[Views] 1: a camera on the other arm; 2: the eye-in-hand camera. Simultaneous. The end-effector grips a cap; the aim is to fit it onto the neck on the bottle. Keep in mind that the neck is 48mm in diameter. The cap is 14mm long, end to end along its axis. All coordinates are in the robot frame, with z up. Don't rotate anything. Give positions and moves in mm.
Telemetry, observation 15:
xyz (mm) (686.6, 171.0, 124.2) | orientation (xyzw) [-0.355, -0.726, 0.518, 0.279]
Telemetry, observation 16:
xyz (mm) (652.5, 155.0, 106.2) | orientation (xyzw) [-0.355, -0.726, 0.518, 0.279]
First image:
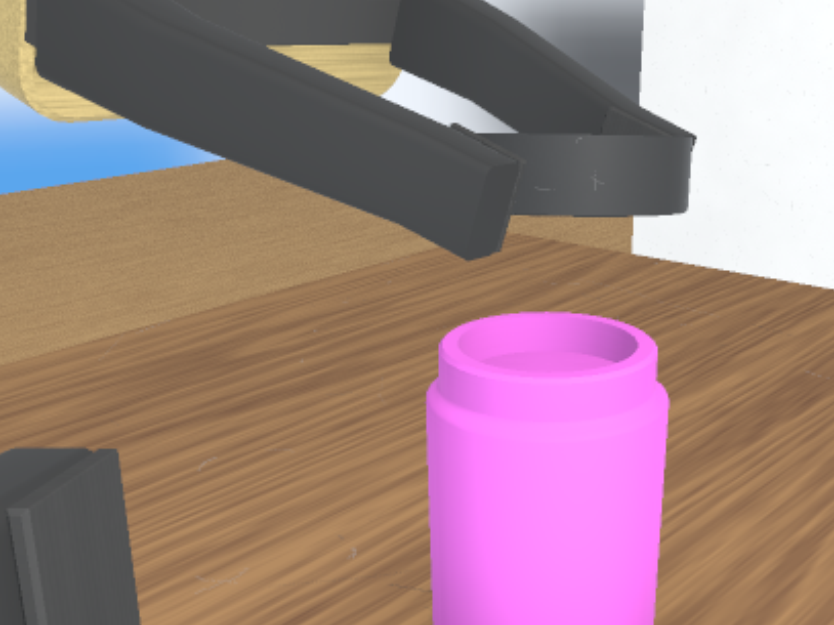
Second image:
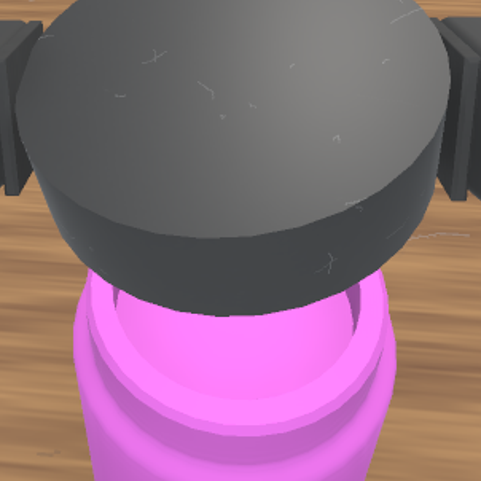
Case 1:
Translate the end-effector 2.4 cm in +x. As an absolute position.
(676.5, 155.0, 106.2)
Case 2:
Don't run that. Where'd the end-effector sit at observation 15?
(686.6, 171.0, 124.2)
